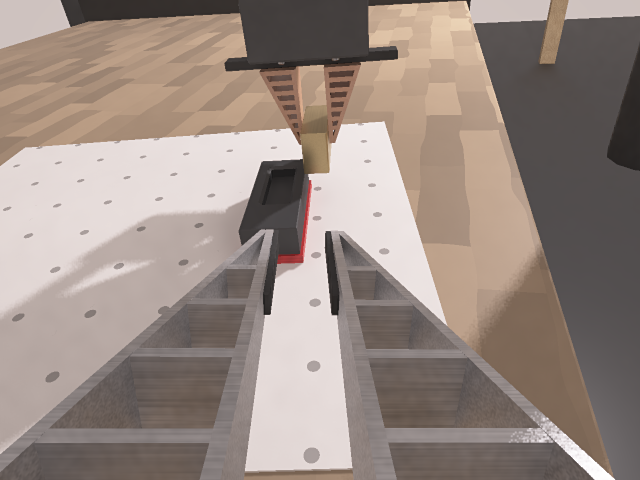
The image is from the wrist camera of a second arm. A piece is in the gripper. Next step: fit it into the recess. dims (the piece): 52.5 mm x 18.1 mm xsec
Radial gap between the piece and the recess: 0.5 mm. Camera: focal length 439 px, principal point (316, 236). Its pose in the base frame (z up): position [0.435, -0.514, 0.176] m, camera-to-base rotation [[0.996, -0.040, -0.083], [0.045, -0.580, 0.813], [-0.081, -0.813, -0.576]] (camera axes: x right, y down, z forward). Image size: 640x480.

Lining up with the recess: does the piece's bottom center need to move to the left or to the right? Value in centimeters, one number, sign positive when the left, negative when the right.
3.11
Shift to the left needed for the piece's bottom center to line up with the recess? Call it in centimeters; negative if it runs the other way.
3.11
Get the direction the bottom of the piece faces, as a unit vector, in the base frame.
[-0.01, 0.02, -1.00]
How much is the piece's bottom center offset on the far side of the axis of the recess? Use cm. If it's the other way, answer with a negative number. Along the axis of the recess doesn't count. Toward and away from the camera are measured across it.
2.02
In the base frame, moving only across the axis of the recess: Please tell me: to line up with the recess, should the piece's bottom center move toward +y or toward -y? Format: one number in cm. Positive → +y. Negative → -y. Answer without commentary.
-2.40
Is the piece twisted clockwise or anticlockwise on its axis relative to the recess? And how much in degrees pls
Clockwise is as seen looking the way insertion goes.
1° clockwise
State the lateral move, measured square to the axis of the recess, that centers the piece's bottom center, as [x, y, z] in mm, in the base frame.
[-28.3, -24.0, 0.0]
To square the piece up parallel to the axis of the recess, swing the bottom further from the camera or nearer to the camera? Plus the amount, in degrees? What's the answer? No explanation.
1° nearer
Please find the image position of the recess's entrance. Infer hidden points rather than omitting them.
(279, 183)
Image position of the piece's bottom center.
(318, 157)
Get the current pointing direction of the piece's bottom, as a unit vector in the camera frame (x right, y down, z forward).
[0.08, 0.80, 0.59]
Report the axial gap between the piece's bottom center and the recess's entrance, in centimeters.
0.80
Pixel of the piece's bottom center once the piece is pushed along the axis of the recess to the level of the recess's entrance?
(319, 166)
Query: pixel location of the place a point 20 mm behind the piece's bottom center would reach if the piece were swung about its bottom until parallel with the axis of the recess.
(316, 131)
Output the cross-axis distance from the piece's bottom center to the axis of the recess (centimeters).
3.71
